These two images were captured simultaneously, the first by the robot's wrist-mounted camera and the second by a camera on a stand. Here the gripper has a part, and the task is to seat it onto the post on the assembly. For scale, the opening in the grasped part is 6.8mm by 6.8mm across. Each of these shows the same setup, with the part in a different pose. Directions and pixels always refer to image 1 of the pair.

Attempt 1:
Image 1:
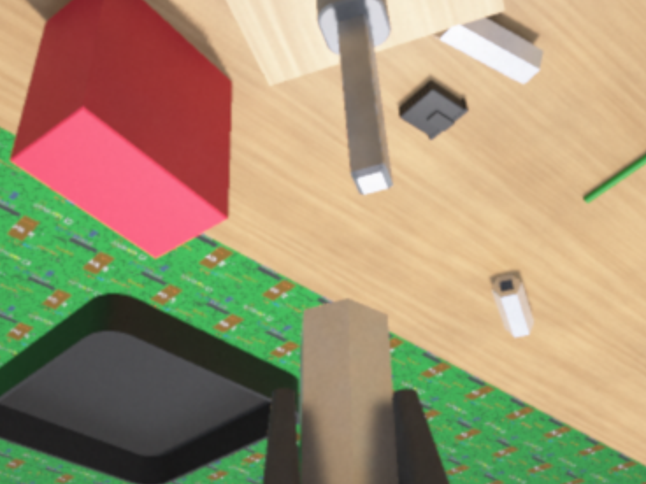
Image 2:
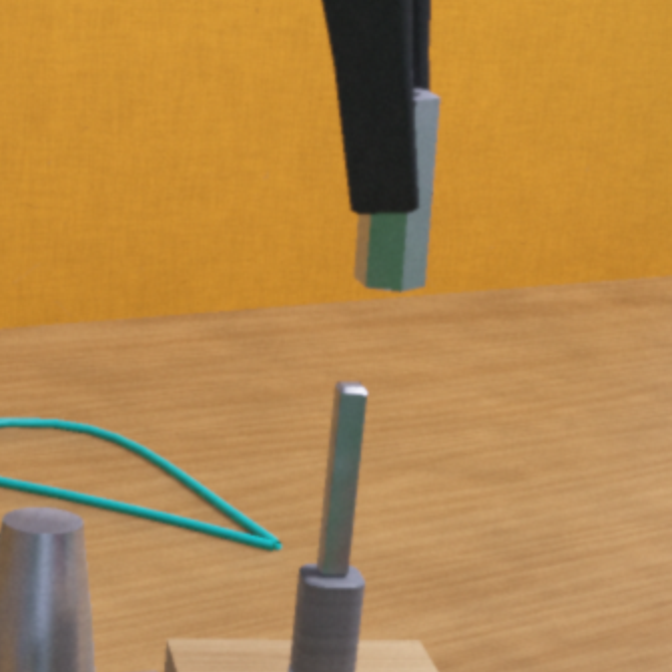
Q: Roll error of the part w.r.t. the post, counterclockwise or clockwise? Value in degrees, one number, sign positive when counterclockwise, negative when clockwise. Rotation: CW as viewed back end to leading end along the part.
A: -23

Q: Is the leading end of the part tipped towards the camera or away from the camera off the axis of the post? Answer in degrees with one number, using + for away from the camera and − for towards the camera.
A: 2

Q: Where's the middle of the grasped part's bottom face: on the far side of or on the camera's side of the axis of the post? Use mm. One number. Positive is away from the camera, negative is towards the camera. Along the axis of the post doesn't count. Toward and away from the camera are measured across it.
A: 5.8

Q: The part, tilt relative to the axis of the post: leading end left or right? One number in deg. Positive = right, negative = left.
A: 2

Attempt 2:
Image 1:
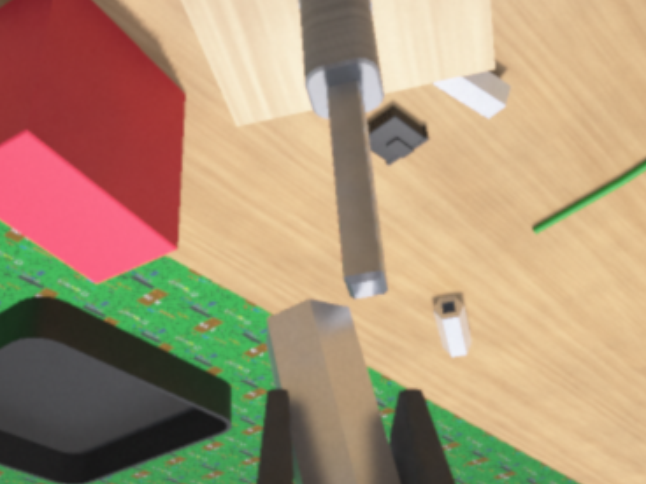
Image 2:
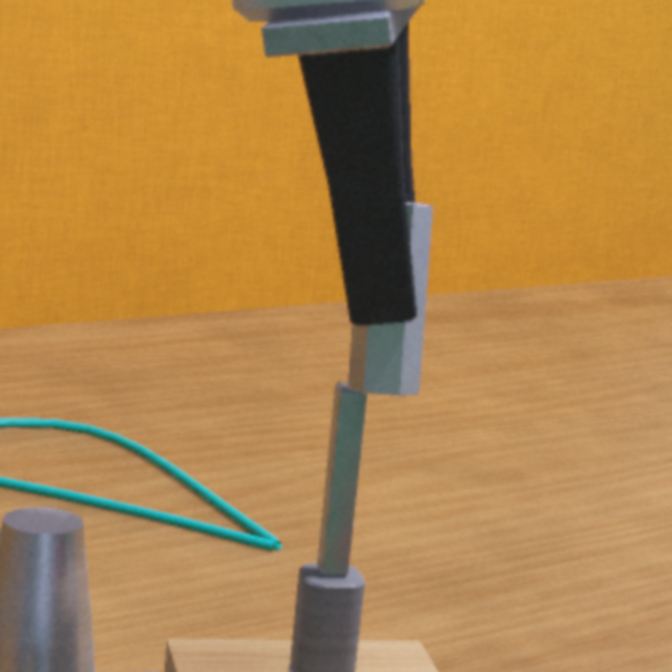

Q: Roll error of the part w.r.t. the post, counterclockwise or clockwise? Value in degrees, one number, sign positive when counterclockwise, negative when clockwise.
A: -17

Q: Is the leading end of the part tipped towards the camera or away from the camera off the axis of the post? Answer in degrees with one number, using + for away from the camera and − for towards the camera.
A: 1

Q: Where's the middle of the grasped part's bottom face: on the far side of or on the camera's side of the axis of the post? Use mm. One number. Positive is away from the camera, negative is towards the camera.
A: 6.3

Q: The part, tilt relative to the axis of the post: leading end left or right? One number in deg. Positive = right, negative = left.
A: -9

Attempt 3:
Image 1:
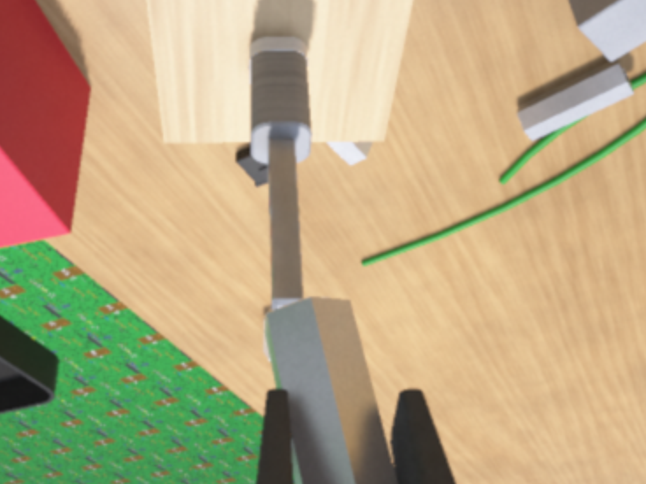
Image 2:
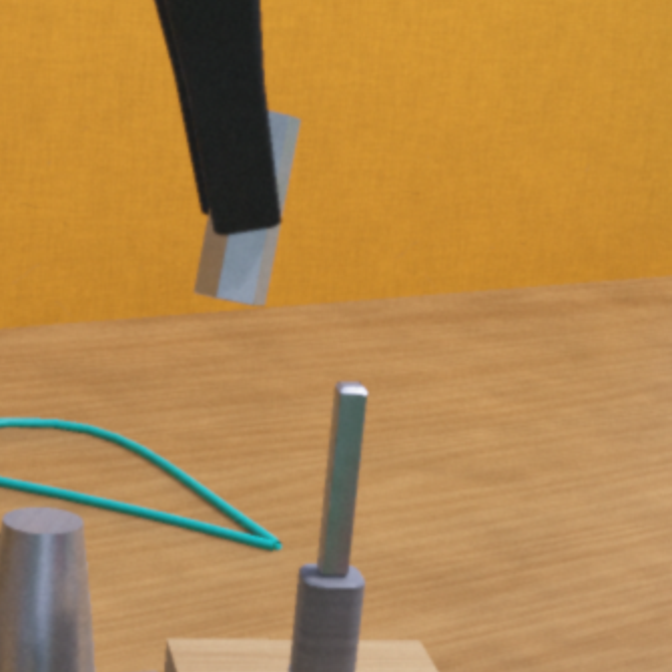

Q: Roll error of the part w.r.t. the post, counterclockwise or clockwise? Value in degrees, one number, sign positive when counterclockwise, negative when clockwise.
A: -1

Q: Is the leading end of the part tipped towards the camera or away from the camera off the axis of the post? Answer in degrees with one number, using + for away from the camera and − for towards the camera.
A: -9

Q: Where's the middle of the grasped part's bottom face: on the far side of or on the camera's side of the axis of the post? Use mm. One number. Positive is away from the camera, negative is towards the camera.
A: -28.4

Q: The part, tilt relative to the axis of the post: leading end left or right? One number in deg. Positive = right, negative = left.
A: -9

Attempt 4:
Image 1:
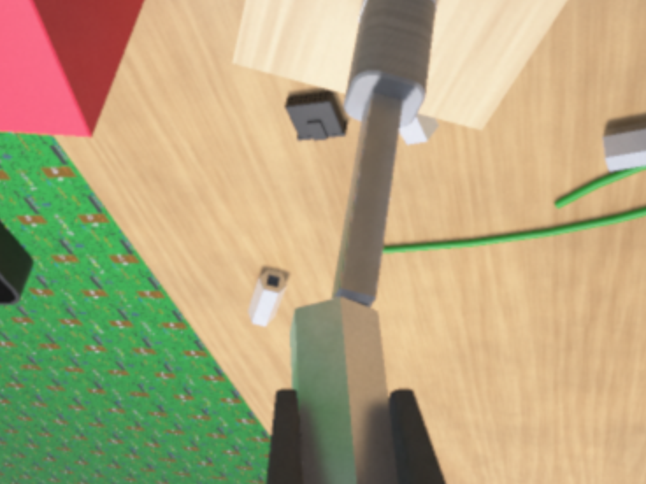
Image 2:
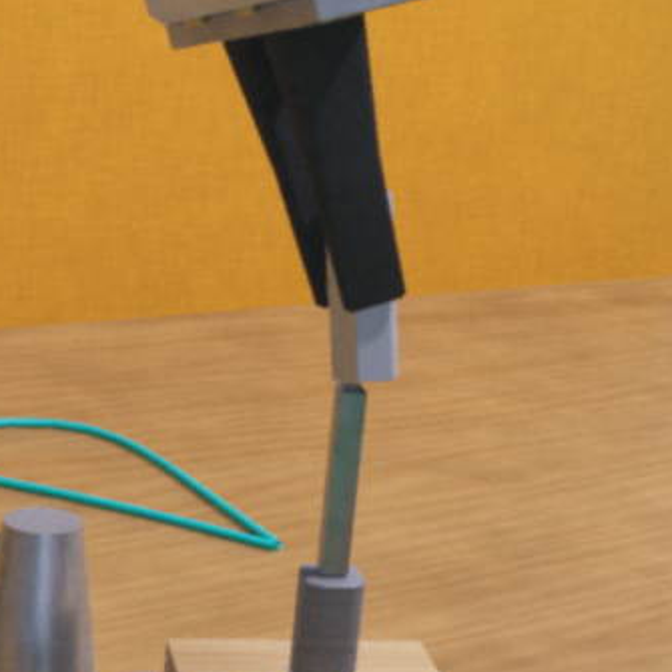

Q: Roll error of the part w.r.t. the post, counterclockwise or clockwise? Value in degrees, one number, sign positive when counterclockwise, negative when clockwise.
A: 6

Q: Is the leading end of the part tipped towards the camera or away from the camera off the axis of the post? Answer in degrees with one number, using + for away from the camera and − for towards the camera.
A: 4

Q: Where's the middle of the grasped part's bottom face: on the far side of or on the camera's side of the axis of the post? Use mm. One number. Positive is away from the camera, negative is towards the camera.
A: 2.1

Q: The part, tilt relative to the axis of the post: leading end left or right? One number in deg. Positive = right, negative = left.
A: -12

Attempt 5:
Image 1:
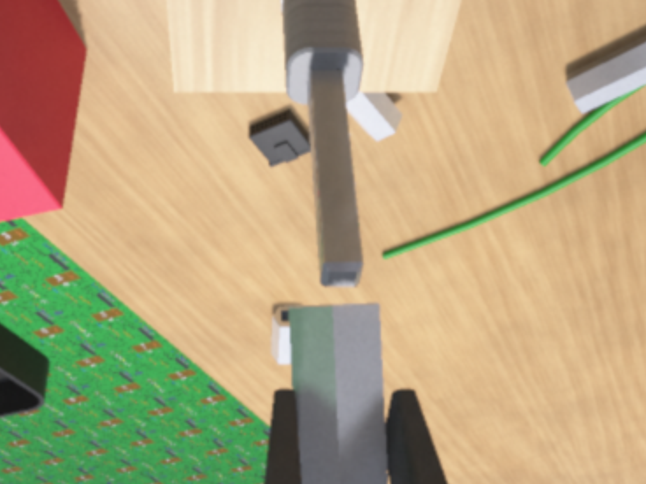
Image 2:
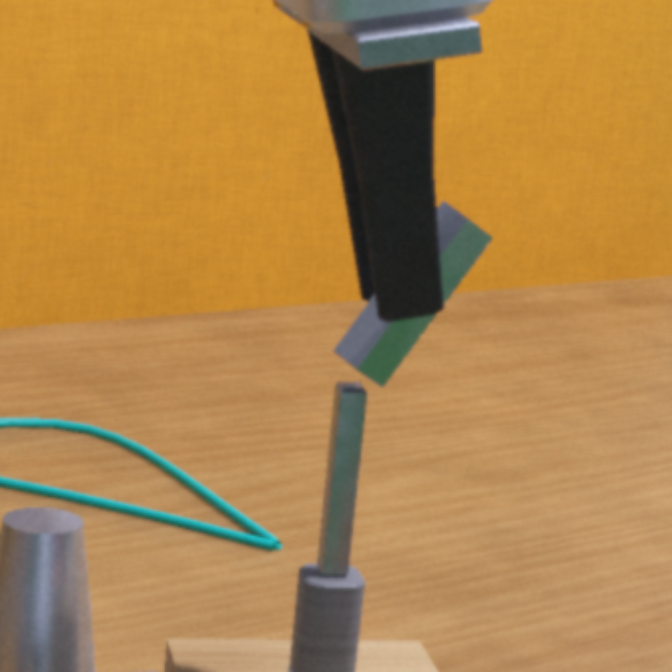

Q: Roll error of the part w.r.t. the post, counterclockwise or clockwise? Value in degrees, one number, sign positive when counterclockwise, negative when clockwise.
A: 10

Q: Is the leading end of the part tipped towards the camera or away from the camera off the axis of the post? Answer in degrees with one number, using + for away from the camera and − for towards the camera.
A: -32

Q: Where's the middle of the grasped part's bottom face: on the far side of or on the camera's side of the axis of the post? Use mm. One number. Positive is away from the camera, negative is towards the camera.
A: 0.7

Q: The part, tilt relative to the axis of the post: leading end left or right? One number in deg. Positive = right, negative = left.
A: 2

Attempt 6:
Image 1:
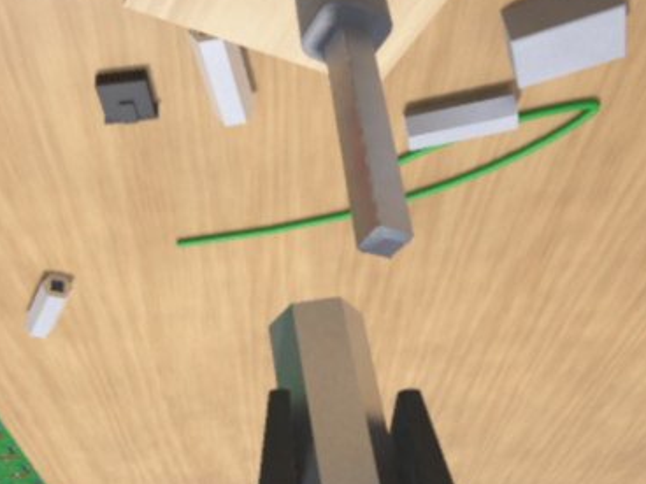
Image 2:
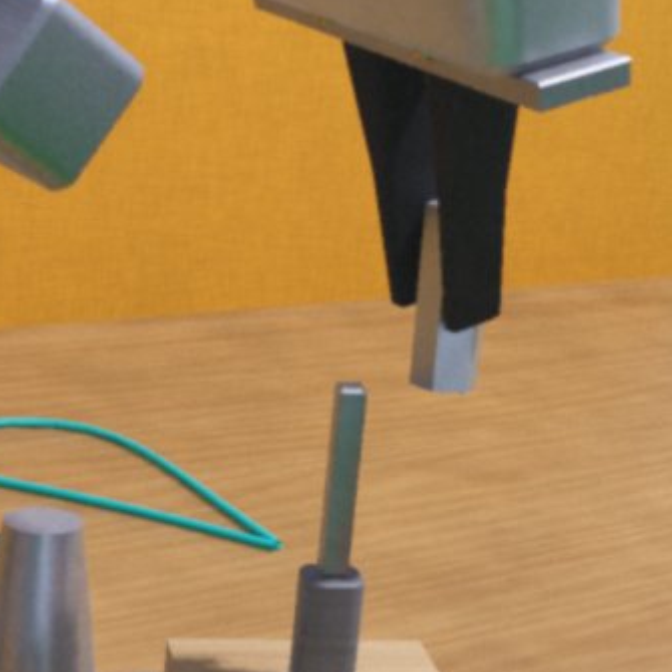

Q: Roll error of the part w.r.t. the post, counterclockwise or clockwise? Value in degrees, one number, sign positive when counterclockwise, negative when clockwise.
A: -1

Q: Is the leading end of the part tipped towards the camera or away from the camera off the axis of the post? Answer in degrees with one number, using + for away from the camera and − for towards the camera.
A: -2

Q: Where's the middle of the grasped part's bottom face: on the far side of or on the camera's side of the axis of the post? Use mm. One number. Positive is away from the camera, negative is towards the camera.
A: 16.9

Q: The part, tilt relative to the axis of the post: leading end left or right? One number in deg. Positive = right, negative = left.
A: -3
